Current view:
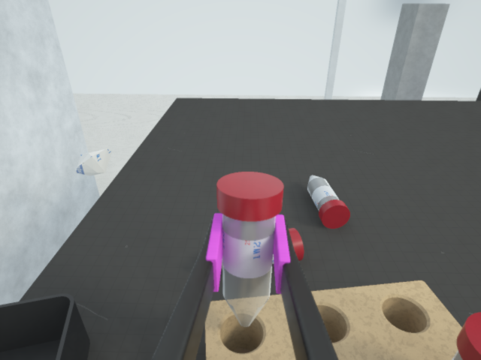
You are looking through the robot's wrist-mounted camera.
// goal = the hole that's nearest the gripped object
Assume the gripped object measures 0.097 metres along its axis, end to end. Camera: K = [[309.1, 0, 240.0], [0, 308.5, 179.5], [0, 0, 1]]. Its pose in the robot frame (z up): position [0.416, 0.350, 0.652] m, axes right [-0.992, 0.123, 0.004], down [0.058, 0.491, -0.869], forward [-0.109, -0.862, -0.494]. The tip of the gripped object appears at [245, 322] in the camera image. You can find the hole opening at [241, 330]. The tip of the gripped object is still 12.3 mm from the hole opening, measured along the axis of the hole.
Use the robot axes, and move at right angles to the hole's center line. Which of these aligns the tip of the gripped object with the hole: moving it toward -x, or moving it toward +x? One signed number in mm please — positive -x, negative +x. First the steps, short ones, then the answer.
Move to the right ≈ -2.3 mm, along [-0.99, 0.14, 0.00]
Move away from the viewer ≈ 2.6 mm, along [-0.14, -0.99, 0.00]
x: -2.3 × -0.99 + 2.6 × -0.14 = 1.9 mm
So: -1.9

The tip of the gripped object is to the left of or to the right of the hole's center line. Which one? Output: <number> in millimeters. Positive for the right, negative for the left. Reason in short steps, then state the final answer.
Bottom at [245, 322], hole at [241, 330]
Gap along the axis ≈ 12.3 mm
Pushed straight in, it lands at [245, 334]
Its miss has a component of 3.4 px to the right
Scale that way ≈ 1.51 px/mm
Offset = 3.4 / 1.51 = 2.3 mm
So: 2.3

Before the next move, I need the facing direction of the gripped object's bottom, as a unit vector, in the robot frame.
[0.03, 0.11, -0.99]

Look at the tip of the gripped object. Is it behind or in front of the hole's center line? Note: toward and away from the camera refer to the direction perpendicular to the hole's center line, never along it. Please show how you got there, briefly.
Bottom at [245, 322], hole at [241, 330]
Gap along the axis ≈ 12.3 mm
Pushed straight in, it lands at [245, 334]
Its miss has a component of 3.6 px toward the viewer
Scale that way ≈ 1.4 px/mm
Offset = 3.6 / 1.4 = 2.6 mm
So: In front

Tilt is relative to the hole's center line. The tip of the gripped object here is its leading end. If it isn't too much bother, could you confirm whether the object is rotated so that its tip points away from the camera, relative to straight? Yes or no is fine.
No

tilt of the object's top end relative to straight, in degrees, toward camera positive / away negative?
-6°
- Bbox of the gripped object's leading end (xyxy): [239, 317, 250, 327]
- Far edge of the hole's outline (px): [242, 311]
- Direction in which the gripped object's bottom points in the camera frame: [-0.02, 0.92, 0.40]
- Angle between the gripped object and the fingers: 96°
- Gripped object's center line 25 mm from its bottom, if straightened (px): [245, 295]
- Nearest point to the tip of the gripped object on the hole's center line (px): [241, 318]
